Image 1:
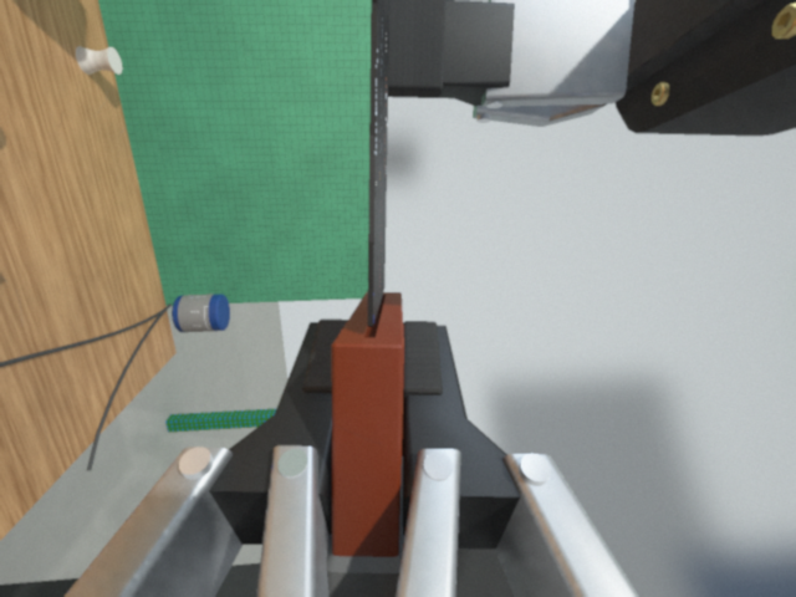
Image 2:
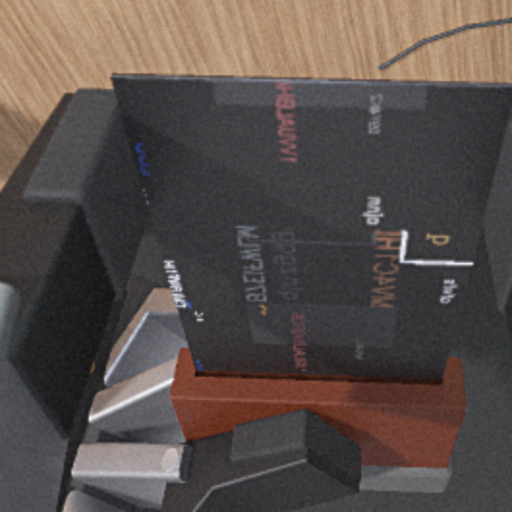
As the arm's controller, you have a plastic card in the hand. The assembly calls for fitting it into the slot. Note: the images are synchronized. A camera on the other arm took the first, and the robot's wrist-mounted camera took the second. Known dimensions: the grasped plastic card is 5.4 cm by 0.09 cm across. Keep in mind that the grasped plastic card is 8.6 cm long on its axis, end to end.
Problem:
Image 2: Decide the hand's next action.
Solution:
It's lined up and straight, so push it straight in.

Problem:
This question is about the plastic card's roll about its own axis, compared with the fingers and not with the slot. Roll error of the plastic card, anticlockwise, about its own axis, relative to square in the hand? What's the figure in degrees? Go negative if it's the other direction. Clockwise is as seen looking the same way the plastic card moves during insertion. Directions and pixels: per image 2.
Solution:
0
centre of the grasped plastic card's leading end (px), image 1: (378, 302)
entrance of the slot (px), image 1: (378, 309)
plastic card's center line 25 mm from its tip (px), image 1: (380, 189)
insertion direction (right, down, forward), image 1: [-0.02, 0.99, 0.14]
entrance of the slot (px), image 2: (318, 376)
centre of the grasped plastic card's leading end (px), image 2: (318, 373)
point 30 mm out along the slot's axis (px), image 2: (316, 305)
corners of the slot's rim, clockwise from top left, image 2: (198, 368), (440, 376), (441, 385), (196, 376)
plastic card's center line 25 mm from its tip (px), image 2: (317, 314)
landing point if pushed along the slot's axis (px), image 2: (318, 376)
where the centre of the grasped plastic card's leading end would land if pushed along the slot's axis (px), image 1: (378, 309)
